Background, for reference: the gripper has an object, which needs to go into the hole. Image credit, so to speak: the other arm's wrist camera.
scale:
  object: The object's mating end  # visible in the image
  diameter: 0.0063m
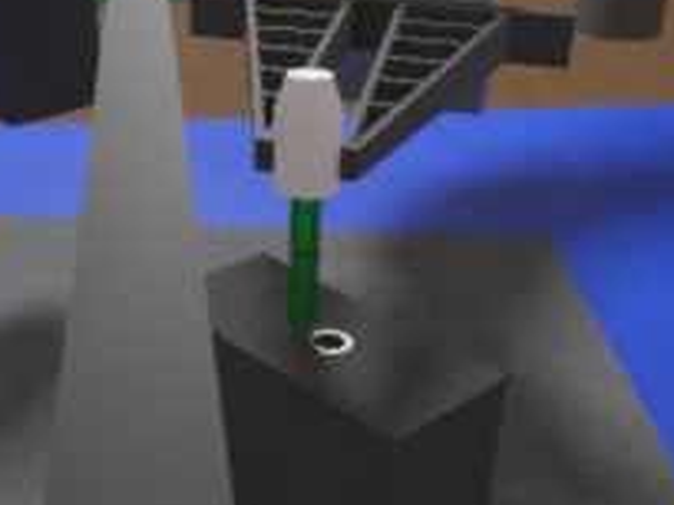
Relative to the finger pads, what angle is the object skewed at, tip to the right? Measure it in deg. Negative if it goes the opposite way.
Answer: 2
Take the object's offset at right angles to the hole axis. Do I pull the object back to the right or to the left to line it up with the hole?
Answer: right
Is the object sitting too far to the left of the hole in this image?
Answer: Yes
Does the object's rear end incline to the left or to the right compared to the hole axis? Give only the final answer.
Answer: left
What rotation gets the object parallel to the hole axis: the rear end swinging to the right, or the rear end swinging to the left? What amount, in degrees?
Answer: 2 degrees right
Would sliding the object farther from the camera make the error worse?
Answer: Yes
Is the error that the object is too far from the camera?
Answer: Yes
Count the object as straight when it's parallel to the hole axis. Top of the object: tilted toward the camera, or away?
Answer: Away
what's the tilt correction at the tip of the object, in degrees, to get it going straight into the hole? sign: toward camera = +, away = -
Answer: -5°
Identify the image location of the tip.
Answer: (302, 326)
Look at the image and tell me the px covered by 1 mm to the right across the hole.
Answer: 4.9
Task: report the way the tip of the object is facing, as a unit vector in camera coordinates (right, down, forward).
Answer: [-0.01, 0.95, 0.31]
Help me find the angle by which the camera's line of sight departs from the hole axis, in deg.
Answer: 60
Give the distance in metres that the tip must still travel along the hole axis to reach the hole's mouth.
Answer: 0.0018 m
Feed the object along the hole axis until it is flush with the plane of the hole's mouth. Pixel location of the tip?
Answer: (301, 333)
